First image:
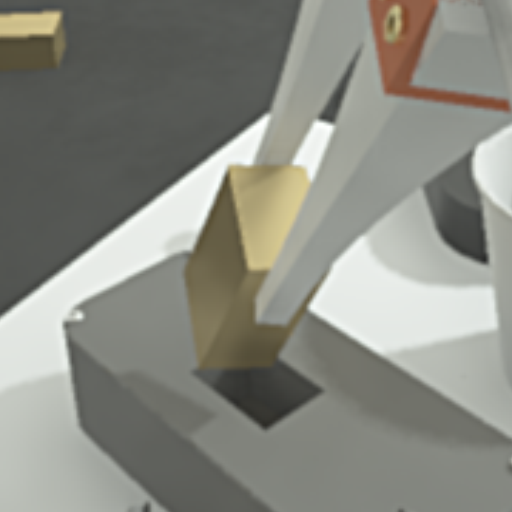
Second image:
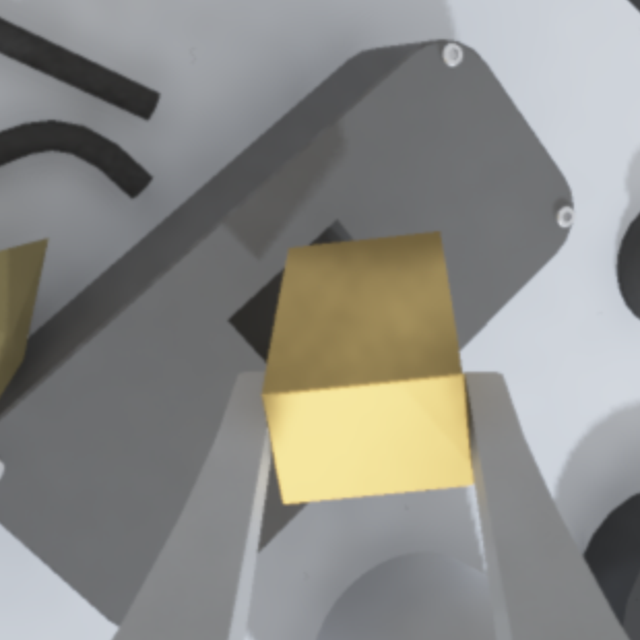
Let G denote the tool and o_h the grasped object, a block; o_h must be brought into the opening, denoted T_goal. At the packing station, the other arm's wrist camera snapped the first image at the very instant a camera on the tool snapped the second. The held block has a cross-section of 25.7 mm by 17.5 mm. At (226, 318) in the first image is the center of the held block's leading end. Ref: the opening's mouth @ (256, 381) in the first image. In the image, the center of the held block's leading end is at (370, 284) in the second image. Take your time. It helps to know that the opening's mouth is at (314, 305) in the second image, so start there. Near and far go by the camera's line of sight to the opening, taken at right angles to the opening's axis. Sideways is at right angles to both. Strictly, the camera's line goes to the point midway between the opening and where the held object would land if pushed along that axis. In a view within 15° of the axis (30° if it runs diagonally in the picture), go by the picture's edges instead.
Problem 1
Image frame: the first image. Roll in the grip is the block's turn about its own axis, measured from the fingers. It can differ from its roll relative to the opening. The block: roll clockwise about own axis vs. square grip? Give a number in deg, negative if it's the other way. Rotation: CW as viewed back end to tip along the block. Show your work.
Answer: Across its tip, its midline runs from (190, 319) to (261, 317)
Square in the fingers, that would run from (189, 315) to (261, 321)
So it's rolled about 7° anticlockwise
Answer: -7
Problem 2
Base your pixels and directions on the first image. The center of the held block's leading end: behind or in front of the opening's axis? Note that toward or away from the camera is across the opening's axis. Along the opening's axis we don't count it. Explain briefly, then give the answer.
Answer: The first image: tip at (226, 318), opening at (256, 381)
The second image: tip at (370, 284), opening at (314, 305)
Let g be the gap along the axis, d the offset away from the first image's camera, and s the offset to the right in the first image
s ≈ -6.4 mm
In the first image it looks 14.7 mm out along the axis: 0.75 g + 0.66 d + 0.01 s = 14.7
In the second image it looks -8.0 mm across the axis (down is positive): -0.56 d + 0.83 s = -8.0
Solving: g = 15.5 mm, d = 4.8 mm
Answer: Behind
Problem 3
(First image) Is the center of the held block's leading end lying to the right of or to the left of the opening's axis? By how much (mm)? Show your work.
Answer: Tip at (226, 318), opening at (256, 381)
Gap along the axis ≈ 15.5 mm
Pushed straight in, it lands at (229, 369)
Its miss has a component of 26.5 px to the left
Scale that way ≈ 4.16 px/mm
Offset = 26.5 / 4.16 = 6.4 mm
Answer: 6.4 mm left
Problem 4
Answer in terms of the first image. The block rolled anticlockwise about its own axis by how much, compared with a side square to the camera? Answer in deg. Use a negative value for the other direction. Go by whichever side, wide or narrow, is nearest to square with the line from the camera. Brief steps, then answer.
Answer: Across its tip, its midline runs from (190, 319) to (261, 317)
Square to the camera, that would run from (193, 301) to (259, 335)
So it's rolled about 33° anticlockwise
Answer: 33
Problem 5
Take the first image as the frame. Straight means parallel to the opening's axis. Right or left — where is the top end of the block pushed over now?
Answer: It is pushed over to the right.
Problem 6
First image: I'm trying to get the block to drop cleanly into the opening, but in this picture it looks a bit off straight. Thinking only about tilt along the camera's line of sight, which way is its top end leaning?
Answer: Toward the camera
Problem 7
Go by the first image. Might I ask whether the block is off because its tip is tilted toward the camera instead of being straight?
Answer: No
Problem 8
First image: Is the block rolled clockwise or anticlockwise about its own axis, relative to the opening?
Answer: Clockwise
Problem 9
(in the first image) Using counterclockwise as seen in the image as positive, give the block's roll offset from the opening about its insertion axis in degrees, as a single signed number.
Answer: -29
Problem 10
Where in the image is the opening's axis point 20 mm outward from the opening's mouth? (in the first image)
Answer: (253, 314)
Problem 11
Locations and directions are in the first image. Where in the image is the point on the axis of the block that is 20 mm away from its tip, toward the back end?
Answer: (248, 274)
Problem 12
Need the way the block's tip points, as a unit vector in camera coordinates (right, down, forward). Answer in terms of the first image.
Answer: [-0.24, 0.61, 0.75]
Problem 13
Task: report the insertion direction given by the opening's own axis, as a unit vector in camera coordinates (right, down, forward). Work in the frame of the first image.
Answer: [0.06, 0.87, 0.48]
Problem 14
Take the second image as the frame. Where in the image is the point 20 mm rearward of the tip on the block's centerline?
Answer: (370, 346)
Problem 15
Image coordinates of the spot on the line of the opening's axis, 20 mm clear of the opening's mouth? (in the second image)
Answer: (354, 329)
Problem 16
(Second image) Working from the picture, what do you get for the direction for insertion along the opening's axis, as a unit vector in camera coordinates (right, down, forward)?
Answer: [-0.38, -0.10, 0.92]
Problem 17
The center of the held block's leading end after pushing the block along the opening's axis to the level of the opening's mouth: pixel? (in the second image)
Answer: (338, 270)
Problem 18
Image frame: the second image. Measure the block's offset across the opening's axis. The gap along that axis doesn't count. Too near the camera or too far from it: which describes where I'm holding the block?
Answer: Too far from it.
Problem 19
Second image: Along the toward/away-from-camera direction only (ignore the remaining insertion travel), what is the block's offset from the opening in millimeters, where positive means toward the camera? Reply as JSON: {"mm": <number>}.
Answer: {"mm": -0.9}
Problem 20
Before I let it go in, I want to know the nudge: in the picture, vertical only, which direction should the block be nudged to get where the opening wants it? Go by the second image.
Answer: Down
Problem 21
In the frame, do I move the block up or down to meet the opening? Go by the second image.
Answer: down
